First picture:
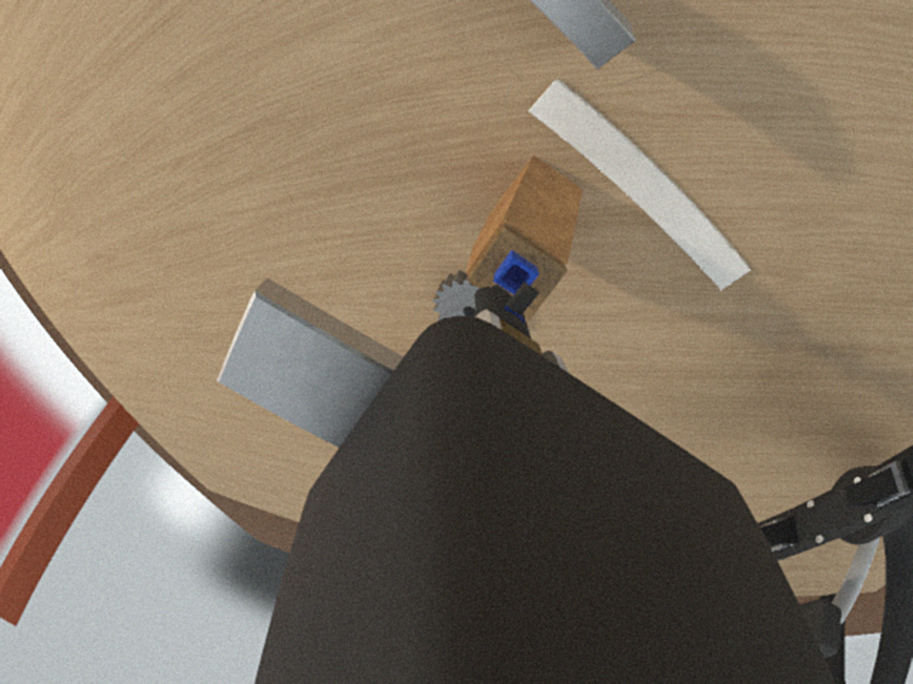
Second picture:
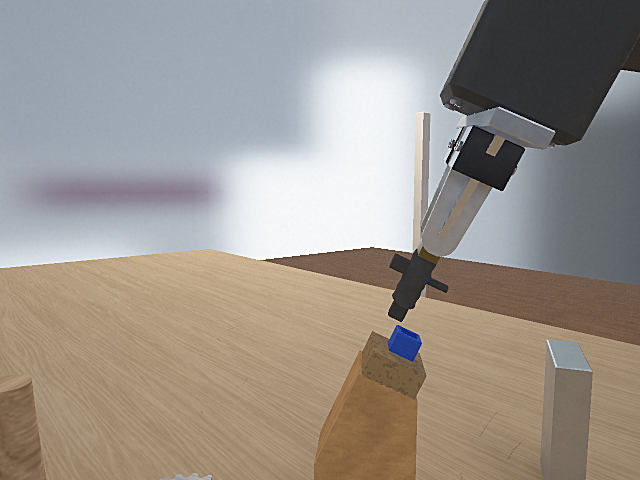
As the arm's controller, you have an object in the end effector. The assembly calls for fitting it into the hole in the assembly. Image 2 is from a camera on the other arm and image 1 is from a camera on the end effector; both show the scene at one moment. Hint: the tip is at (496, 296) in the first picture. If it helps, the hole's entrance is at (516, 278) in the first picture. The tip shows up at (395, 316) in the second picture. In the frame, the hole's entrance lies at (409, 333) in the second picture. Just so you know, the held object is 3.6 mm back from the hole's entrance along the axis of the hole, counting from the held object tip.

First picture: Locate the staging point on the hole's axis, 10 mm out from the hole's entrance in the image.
(517, 286)
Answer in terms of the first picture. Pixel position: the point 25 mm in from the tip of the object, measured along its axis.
(503, 328)
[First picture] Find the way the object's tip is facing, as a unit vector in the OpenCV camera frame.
[0.00, -0.49, 0.87]
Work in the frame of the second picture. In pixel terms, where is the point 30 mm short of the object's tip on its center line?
(424, 258)
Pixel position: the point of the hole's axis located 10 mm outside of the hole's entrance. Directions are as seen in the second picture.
(419, 313)
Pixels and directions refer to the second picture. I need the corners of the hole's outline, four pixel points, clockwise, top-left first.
(400, 326), (416, 334), (418, 339), (401, 332)
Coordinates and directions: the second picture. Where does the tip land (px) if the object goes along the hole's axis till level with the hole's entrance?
(391, 323)
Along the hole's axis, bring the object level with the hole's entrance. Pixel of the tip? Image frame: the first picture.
(497, 293)
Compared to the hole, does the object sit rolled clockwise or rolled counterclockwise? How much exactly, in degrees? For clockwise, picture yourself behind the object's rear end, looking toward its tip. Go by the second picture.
Clockwise, 2 degrees
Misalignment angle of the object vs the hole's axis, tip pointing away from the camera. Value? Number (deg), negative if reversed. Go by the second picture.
7
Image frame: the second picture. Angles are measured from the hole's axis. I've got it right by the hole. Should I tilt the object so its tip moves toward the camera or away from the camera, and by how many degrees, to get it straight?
Tip toward the camera, 7°
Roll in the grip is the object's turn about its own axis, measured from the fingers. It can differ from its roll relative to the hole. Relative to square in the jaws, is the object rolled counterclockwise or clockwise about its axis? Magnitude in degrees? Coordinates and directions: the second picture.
0 degrees
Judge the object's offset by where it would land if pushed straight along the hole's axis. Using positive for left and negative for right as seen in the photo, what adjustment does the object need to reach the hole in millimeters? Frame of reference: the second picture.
-8.8 mm
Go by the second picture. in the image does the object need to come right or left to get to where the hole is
right
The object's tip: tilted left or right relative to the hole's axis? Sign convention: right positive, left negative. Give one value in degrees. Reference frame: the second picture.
-1
